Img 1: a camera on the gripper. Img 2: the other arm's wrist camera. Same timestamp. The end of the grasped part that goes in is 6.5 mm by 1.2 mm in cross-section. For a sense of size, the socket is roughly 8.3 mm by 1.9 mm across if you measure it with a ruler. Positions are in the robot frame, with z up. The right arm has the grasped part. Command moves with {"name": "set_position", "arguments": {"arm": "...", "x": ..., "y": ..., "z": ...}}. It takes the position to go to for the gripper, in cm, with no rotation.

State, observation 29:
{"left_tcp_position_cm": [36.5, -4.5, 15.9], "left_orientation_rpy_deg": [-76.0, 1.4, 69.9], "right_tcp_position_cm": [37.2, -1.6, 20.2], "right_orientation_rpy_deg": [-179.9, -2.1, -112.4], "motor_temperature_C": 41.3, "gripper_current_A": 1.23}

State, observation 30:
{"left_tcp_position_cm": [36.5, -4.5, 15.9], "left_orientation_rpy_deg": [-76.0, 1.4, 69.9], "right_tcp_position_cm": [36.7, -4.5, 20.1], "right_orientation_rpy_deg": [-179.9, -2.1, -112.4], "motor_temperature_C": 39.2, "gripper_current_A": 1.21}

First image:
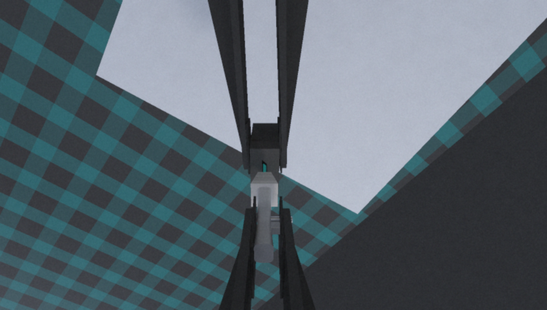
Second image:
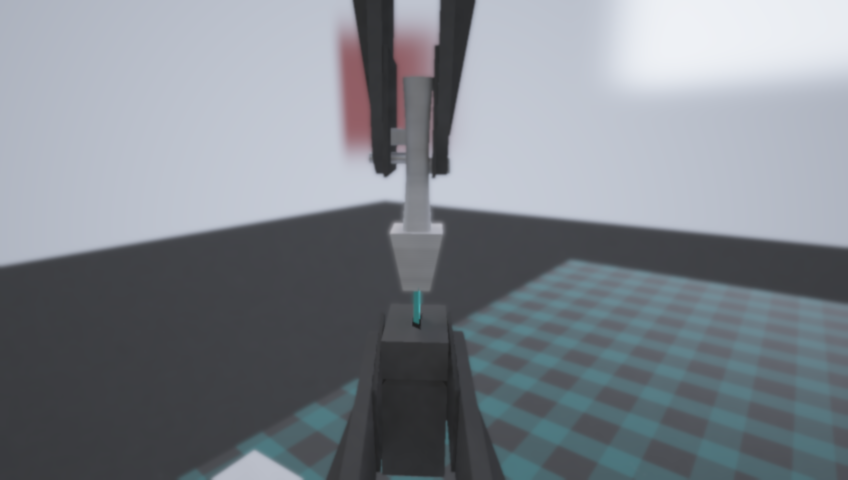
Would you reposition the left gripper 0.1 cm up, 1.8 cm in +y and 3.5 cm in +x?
{"name": "set_position", "arguments": {"arm": "left", "x": 40.0, "y": -2.7, "z": 16.0}}

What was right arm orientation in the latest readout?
[-179.9, -2.1, -112.4]
